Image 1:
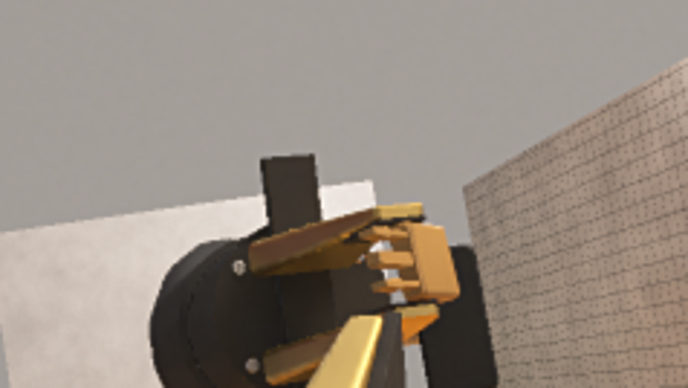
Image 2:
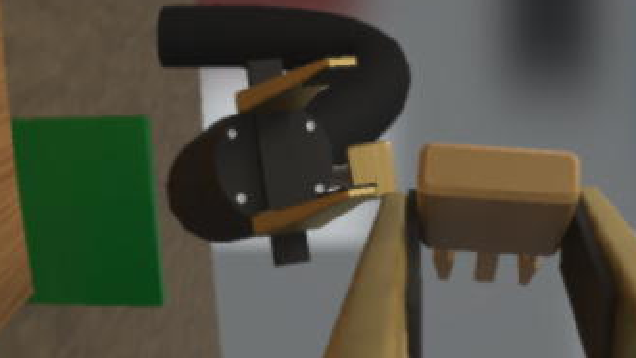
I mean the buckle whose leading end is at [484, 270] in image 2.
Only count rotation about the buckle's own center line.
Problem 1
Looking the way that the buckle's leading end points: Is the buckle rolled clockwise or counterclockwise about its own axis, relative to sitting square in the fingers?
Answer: clockwise
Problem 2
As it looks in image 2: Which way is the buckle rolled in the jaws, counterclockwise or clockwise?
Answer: clockwise
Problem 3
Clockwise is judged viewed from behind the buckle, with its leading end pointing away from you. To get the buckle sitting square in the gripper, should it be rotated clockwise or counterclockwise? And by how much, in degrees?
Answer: counterclockwise, 6 degrees
